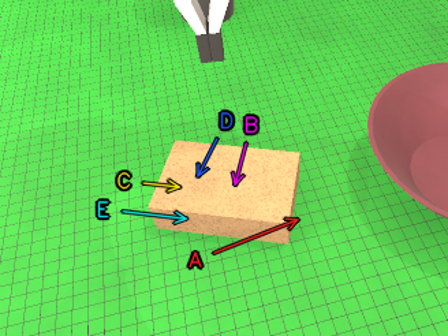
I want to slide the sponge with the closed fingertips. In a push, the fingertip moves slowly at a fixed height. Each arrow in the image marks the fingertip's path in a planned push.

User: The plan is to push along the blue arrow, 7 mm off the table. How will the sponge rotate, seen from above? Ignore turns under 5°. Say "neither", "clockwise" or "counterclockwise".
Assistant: counterclockwise
